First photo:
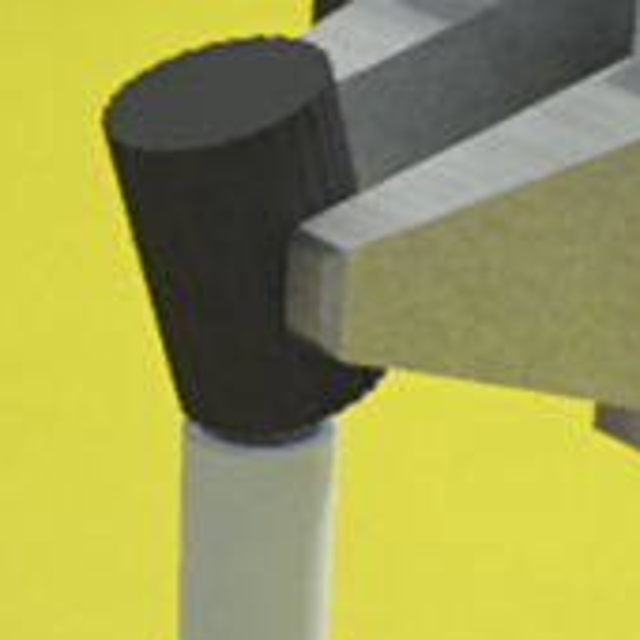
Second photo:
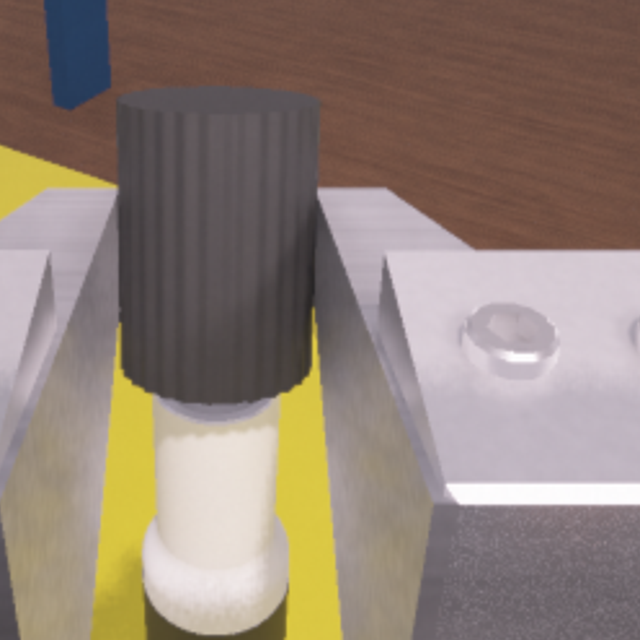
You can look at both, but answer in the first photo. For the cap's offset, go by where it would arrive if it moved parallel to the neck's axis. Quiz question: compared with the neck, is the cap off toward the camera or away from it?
Away from it
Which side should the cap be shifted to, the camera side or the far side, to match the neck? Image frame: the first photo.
The camera side, 1 mm.
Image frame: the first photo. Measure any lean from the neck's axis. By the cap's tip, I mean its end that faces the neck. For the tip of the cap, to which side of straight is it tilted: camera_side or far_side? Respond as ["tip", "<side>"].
["tip", "far_side"]
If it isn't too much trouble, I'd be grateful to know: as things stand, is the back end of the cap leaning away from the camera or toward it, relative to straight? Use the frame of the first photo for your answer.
Toward
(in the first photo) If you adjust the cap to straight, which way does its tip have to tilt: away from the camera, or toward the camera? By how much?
Toward the camera, 9 degrees
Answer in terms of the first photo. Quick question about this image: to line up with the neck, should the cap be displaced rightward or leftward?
It should be displaced leftward.
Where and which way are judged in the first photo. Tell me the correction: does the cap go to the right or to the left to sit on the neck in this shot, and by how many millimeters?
To the left, 2 millimeters
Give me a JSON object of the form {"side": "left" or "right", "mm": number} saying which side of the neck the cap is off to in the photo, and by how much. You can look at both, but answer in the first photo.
{"side": "right", "mm": 2}
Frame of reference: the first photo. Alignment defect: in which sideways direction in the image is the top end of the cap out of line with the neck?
Left
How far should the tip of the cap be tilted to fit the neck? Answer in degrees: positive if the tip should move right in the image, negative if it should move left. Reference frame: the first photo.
-14°
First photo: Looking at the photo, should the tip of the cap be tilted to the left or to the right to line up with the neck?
To the left.
